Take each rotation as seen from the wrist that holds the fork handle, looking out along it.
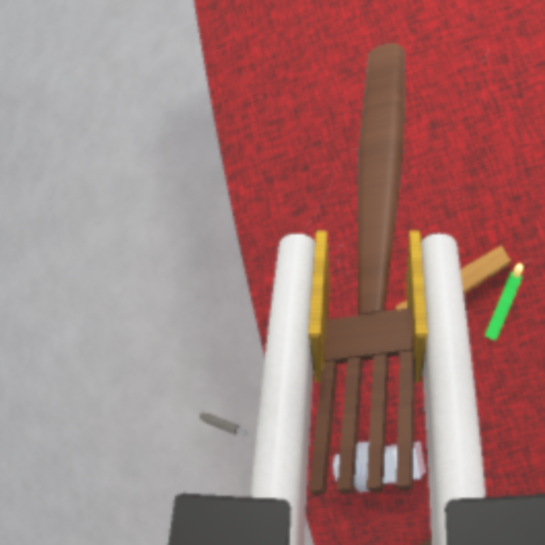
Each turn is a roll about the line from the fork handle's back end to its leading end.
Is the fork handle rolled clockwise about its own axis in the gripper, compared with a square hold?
No

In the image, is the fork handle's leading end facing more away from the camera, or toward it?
Away

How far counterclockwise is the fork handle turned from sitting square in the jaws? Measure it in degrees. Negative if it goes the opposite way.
18
